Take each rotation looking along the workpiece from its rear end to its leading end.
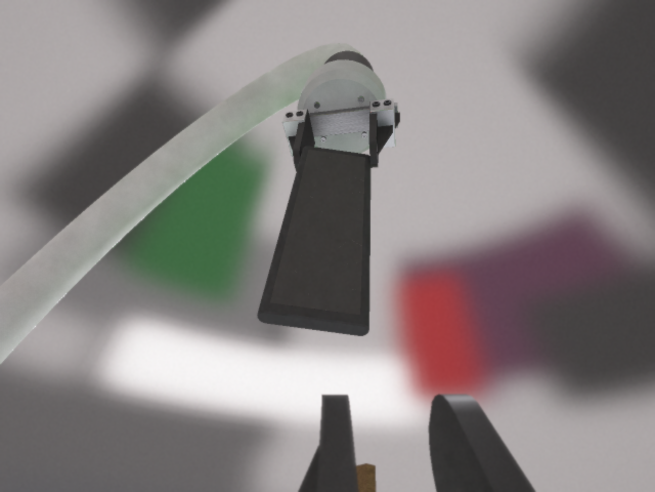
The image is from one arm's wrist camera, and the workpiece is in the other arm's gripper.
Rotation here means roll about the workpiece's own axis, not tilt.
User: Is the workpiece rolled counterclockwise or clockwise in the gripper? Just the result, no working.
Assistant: counterclockwise
